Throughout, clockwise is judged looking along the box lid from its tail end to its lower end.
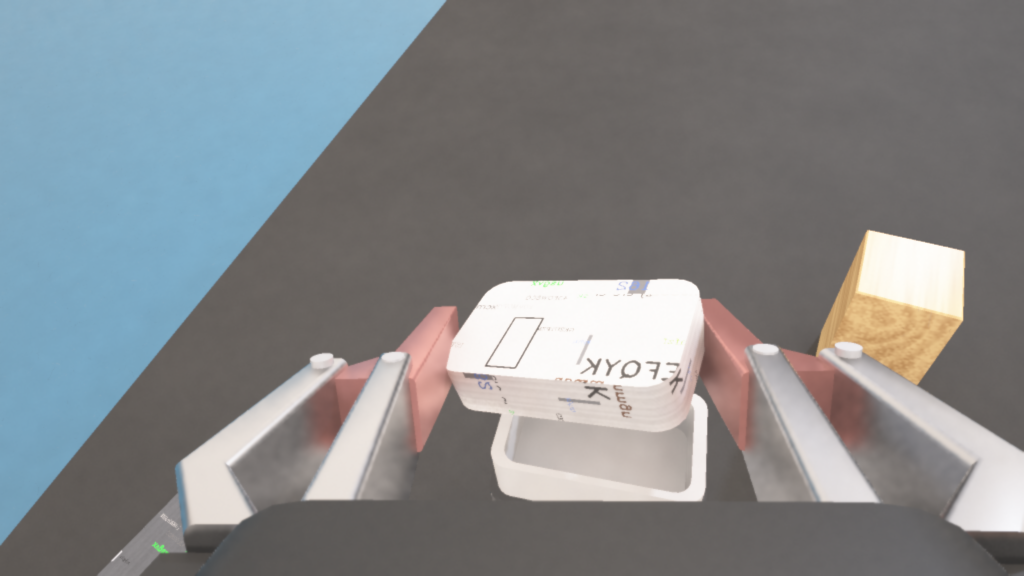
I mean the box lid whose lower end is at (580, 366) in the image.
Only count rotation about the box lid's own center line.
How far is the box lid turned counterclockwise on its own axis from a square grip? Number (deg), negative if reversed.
-21.0
